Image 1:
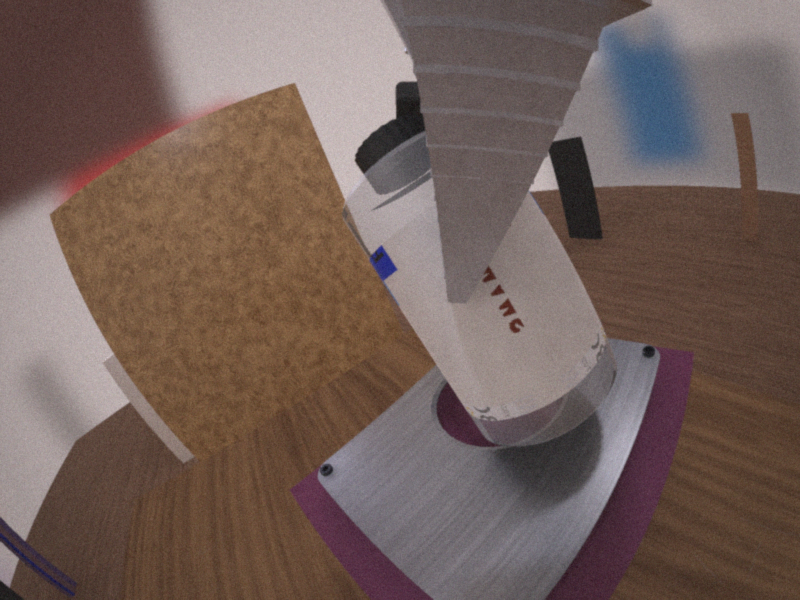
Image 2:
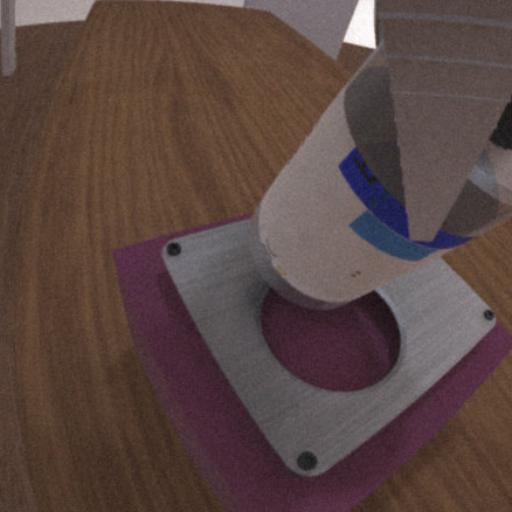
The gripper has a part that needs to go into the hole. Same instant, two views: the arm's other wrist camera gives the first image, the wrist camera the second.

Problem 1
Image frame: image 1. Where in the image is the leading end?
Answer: (547, 394)

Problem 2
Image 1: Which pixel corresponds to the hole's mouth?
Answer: (498, 391)

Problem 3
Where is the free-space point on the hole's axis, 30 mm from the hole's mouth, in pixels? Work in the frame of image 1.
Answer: (481, 332)

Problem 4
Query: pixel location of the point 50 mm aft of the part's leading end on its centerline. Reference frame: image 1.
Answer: (472, 261)

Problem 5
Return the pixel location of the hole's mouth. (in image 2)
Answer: (334, 322)

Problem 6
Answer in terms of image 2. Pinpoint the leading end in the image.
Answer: (311, 245)

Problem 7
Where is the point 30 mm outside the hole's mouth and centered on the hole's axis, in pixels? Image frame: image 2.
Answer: (365, 269)

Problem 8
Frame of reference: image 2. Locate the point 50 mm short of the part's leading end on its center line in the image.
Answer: (393, 175)

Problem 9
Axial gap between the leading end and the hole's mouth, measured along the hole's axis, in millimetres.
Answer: 12.6 mm

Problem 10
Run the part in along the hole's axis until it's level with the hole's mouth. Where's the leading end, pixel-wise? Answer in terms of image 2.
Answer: (303, 267)

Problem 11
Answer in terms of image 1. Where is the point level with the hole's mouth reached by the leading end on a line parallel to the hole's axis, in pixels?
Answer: (550, 418)

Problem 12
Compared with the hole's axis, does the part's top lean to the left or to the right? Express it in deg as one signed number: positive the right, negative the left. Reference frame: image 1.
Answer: -16

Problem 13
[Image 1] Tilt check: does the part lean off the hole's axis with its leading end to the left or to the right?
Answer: Right

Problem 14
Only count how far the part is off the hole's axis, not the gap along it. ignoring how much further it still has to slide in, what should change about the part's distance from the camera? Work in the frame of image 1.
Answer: make it farther

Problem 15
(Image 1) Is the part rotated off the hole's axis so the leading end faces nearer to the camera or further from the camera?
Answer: Nearer
